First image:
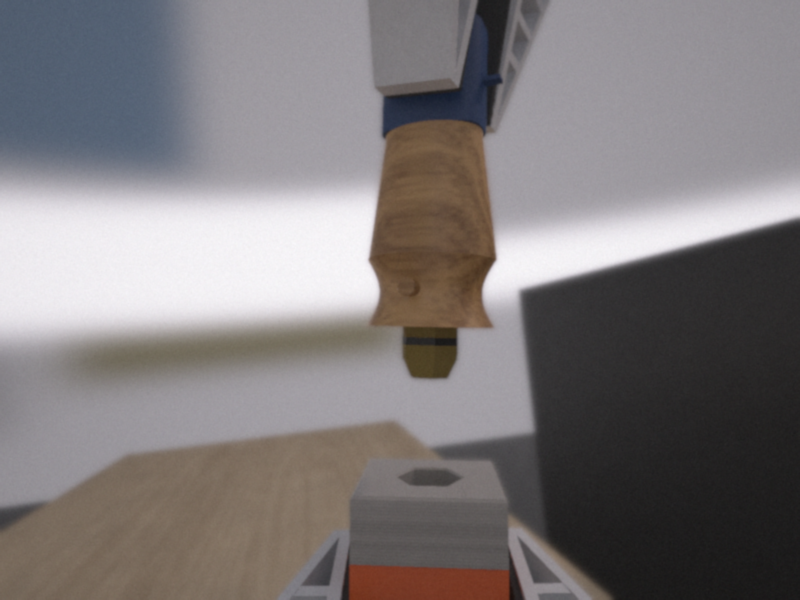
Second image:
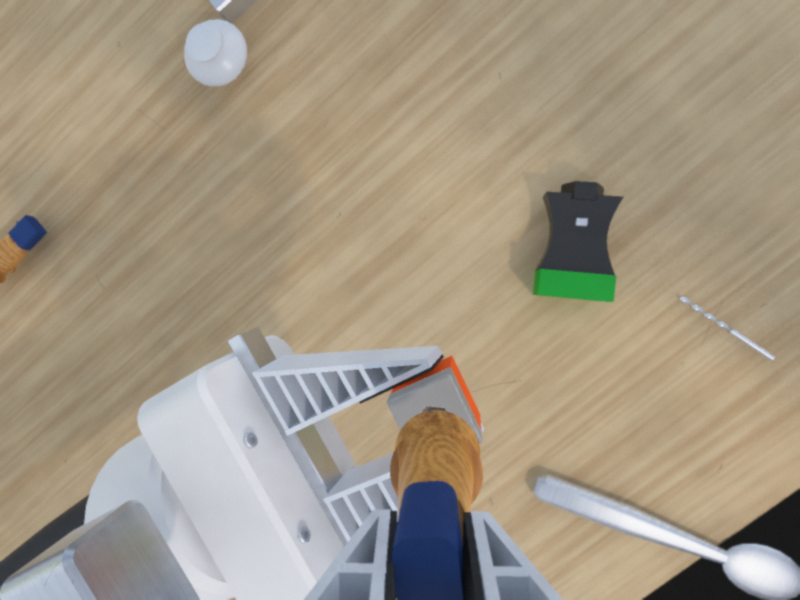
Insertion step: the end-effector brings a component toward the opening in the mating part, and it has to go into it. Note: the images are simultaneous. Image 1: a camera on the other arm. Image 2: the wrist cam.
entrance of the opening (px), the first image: [429, 476]
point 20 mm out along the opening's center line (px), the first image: [428, 340]
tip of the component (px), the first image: [428, 377]
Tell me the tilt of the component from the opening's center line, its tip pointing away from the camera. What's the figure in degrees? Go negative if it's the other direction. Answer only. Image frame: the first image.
-1.2
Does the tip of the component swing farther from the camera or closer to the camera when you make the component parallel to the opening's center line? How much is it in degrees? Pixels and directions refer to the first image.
farther, 1.2°
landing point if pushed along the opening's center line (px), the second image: [440, 419]
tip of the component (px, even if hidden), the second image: [438, 439]
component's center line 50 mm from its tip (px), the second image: [430, 573]
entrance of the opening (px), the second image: [434, 422]
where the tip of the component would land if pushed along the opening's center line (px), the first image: [429, 472]
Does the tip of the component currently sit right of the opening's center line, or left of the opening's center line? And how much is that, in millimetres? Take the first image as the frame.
0 mm
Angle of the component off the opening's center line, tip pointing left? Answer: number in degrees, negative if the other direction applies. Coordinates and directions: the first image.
1.3
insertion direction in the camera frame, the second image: [0.13, -0.11, 0.99]
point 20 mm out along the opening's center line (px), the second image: [428, 452]
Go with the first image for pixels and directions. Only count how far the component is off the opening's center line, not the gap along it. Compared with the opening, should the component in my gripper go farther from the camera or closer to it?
It should go closer to the camera.
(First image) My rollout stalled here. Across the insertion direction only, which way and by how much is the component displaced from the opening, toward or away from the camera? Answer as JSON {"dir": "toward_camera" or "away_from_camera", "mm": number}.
{"dir": "away_from_camera", "mm": 2}
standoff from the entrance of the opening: 14 mm
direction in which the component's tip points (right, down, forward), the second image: [0.10, -0.12, 0.99]
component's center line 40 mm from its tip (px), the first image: [433, 121]
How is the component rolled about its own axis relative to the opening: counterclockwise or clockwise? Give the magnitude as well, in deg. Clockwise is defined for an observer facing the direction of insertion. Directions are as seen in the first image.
clockwise, 19.3°
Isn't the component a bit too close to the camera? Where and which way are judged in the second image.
Yes
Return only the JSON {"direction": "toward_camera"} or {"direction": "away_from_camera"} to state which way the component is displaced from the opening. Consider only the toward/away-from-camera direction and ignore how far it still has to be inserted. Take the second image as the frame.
{"direction": "toward_camera"}
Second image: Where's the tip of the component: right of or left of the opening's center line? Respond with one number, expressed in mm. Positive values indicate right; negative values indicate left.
2
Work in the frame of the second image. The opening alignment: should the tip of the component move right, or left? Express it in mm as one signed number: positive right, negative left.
-2
